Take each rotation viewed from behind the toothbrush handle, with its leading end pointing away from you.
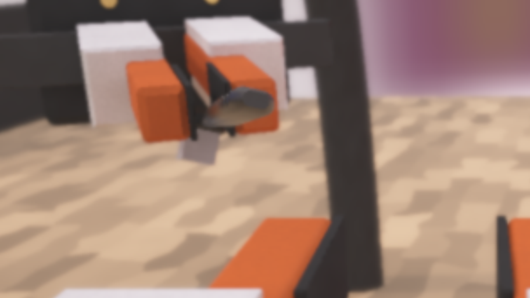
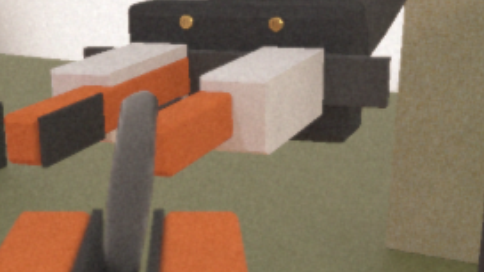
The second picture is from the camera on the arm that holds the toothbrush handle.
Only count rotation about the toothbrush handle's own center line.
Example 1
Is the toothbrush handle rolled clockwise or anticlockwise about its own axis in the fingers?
anticlockwise
